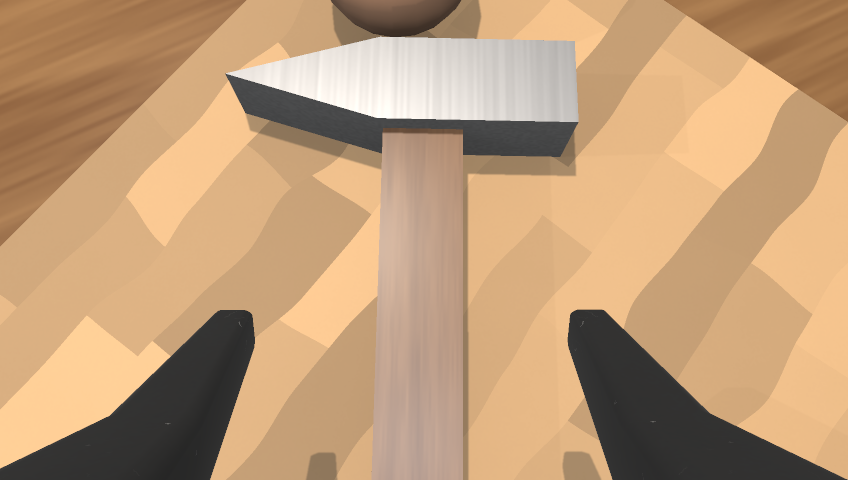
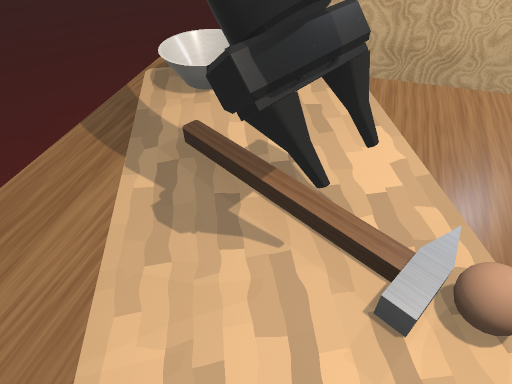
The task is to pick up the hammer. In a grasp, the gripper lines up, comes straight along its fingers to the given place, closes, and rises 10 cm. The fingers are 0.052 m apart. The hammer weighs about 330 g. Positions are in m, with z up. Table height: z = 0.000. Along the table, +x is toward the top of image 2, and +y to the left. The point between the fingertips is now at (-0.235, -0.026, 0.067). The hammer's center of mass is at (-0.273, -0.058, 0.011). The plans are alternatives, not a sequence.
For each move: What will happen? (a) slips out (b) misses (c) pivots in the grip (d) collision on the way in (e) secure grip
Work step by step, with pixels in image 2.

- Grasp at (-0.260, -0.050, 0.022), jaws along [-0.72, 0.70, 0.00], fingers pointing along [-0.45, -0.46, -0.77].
Open fingertips: (361, 259) and (399, 216)
Their height above the table: 0.022 m
Way in: clear.
Between the pads: nothing. They close 0.004 m short of it.
Answer: b

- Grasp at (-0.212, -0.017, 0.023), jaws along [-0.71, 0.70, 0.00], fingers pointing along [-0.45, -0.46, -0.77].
Open fingertips: (303, 206) and (343, 173)
Their height above the table: 0.023 m
Way in: clear.
Between the pads: nothing. They close 0.005 m short of it.
Answer: b

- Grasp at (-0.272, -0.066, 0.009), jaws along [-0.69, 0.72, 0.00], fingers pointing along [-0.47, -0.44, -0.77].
Open fingertips: (382, 284) and (421, 241)
Their height above the table: 0.009 m
Way in: clear.
The fingers overlap it by 0.013 m from their tips.
Width at the pads: 0.020 m
Once gripped, the pads press on it head-on.
Weight: about 330 g
Center of mass: (393, 261)
The pads can hold that.
Answer: e

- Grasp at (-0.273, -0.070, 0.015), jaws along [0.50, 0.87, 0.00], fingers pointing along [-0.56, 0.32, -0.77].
Open fingertips: (374, 244) and (453, 275)
Their height above the table: 0.015 m
Way in: a finger hits the ball at (467, 269).
Answer: d
